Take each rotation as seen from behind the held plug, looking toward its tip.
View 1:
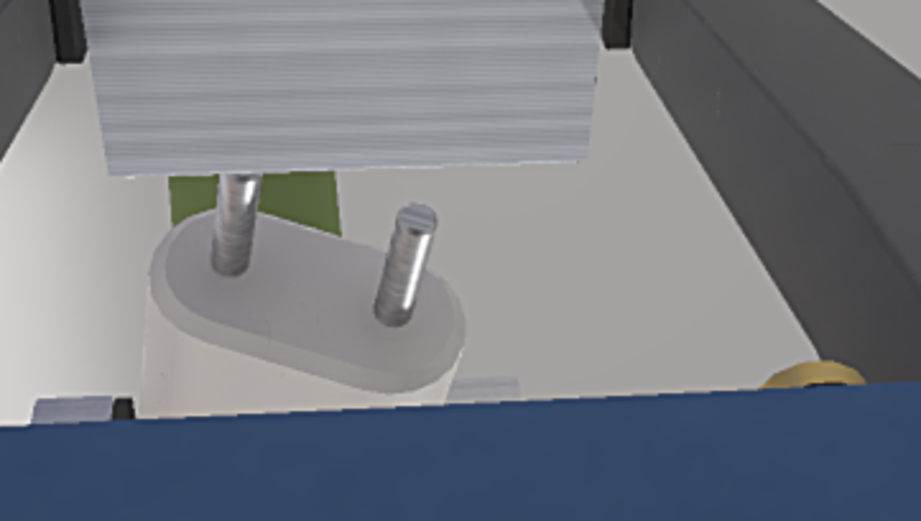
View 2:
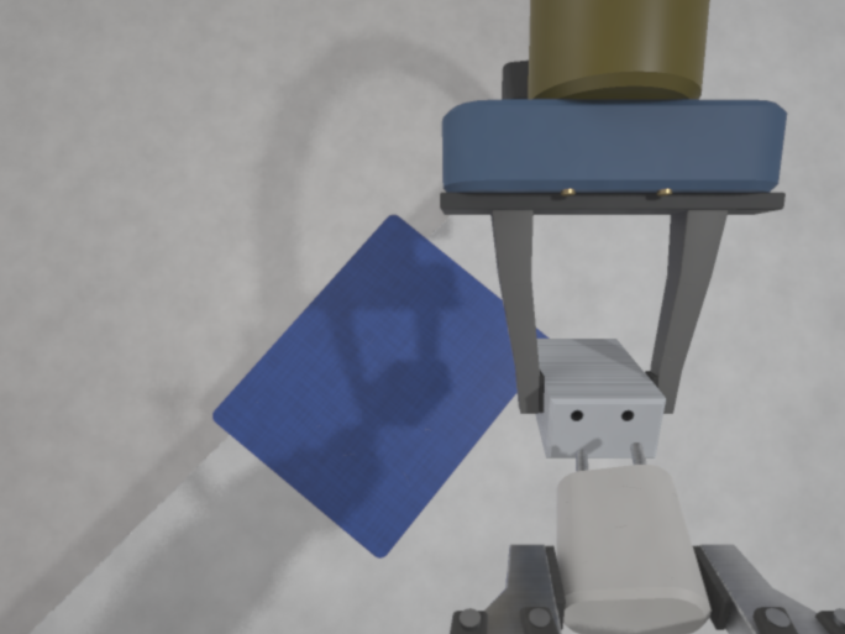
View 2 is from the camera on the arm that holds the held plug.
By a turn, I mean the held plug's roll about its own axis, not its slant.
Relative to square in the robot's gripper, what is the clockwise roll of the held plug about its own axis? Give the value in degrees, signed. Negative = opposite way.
-17
